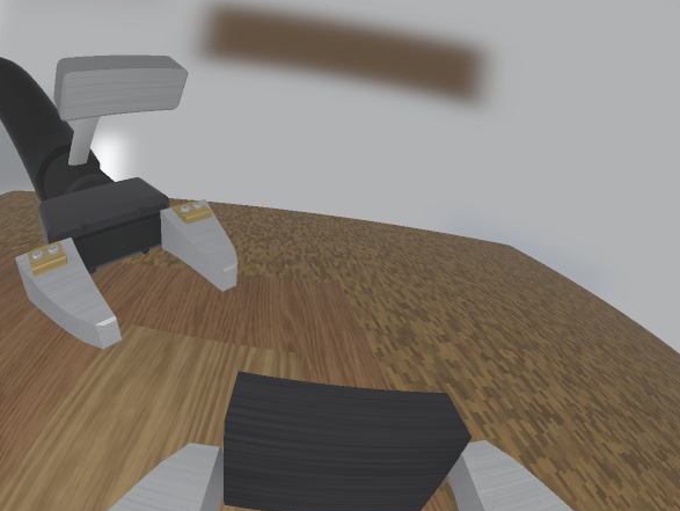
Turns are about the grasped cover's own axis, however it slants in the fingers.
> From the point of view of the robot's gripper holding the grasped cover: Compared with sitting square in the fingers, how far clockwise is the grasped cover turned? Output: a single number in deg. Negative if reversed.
11
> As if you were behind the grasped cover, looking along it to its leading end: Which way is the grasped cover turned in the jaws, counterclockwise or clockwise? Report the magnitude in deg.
Clockwise, 11°
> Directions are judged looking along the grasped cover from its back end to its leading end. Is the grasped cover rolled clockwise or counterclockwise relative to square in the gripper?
Clockwise
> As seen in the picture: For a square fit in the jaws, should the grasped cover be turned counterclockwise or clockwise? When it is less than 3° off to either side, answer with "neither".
Counterclockwise
